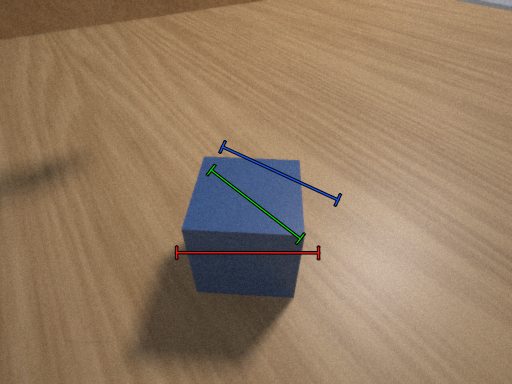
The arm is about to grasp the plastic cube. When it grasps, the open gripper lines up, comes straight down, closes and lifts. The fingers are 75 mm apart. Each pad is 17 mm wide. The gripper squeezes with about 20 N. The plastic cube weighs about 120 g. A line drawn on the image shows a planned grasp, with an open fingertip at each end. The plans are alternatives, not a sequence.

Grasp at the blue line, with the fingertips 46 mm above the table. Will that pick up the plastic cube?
No.

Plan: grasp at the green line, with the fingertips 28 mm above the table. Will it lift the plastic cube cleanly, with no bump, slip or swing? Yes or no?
No
